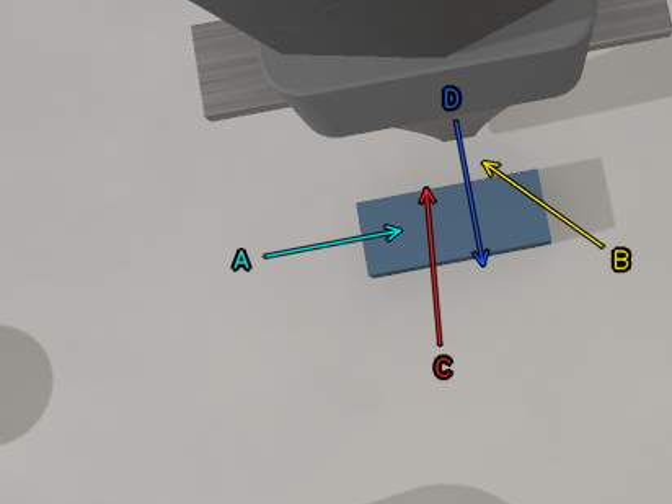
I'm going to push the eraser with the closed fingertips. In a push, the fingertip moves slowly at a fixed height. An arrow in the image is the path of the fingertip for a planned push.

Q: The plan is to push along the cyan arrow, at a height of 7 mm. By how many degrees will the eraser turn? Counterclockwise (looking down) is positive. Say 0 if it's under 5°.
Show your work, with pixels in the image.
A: The push goes from (265, 256) to (399, 230).
In the image, it goes mostly right.
The center of mass is at (454, 224).
The push's line passes through the center of mass.
Pushing right, through the center of mass, slides it with almost no turn.
Answer: 0
